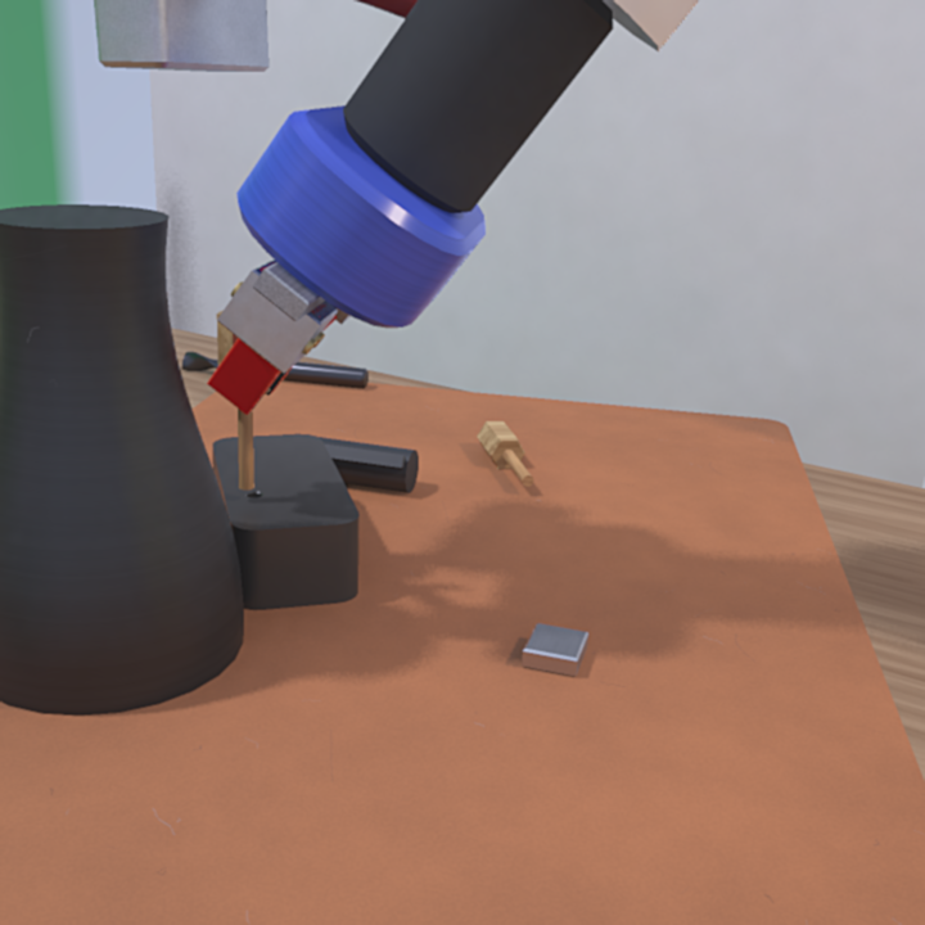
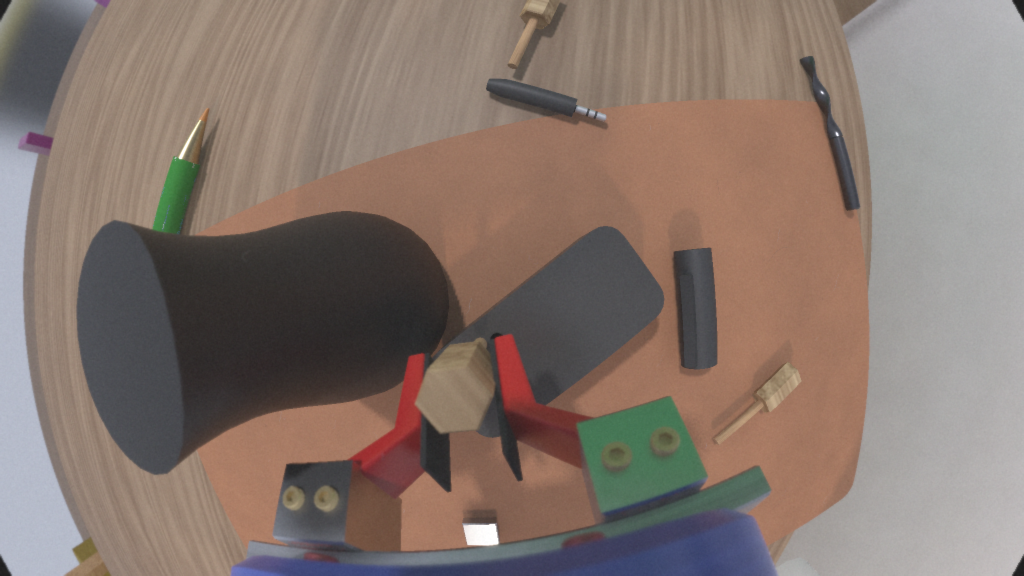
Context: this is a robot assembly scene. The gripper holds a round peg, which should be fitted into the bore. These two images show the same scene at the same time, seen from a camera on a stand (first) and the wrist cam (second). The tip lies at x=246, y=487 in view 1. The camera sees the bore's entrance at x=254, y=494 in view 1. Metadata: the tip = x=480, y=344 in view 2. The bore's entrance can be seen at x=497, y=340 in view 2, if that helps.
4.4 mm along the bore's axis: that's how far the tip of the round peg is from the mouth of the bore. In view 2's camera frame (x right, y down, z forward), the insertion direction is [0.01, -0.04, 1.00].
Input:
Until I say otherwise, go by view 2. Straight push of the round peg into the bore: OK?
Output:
No. Move the round peg 5.3 mm to the right and 0.7 mm toward the top of the picture. Then push it straight in.
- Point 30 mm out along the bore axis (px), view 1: x=252, y=401
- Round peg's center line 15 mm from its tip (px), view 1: x=245, y=440
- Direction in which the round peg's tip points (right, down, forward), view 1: [-0.05, 0.94, 0.34]
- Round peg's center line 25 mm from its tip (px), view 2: x=471, y=363
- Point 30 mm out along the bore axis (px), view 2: x=491, y=361
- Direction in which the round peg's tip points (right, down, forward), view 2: [0.01, -0.04, 1.00]
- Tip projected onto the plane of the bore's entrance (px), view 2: x=481, y=341
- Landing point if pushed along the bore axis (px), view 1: x=246, y=500
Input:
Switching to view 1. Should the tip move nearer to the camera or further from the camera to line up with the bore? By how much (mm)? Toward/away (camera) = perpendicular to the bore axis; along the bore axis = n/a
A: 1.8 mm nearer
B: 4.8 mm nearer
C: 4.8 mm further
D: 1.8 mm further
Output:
C
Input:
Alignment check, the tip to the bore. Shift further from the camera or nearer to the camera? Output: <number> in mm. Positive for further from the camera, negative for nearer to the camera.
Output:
4.8
